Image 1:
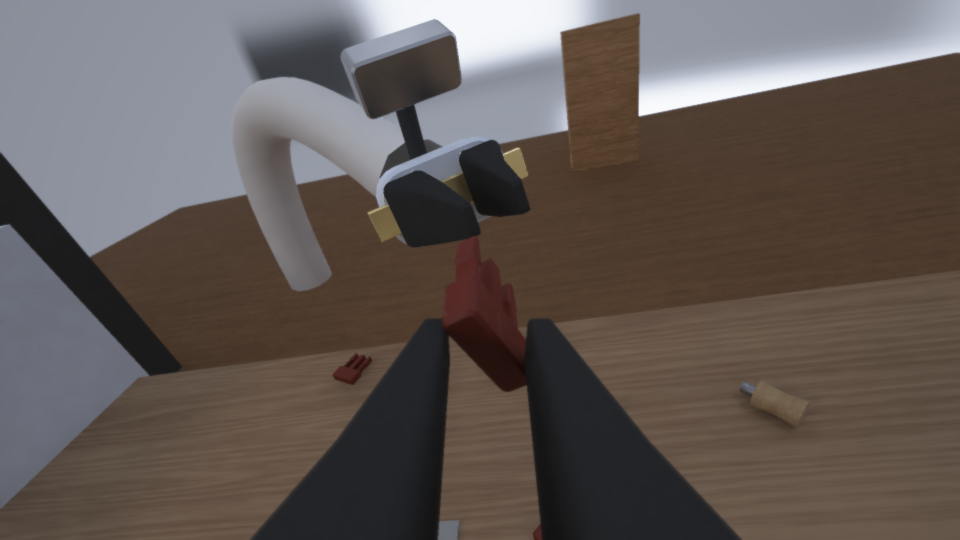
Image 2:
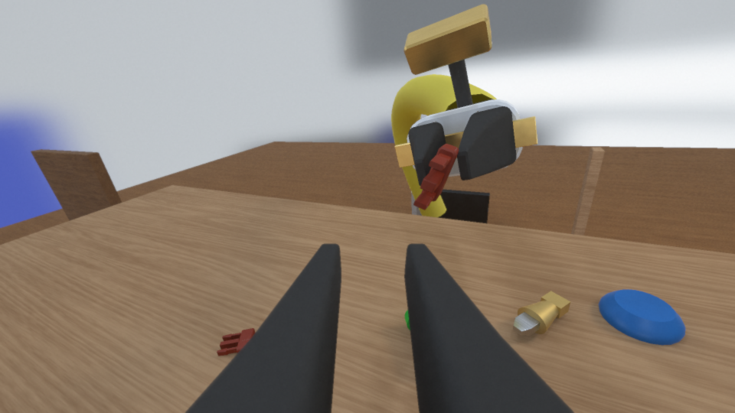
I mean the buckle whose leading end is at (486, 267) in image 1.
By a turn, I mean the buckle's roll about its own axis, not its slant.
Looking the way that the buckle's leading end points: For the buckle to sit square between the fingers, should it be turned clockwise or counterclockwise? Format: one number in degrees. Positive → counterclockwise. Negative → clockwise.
-31.5
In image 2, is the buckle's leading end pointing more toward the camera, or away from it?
Toward
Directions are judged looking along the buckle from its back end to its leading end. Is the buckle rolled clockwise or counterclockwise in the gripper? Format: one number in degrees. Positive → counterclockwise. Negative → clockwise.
31.5
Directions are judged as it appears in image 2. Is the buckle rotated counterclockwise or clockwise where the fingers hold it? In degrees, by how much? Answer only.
31.5 deg clockwise
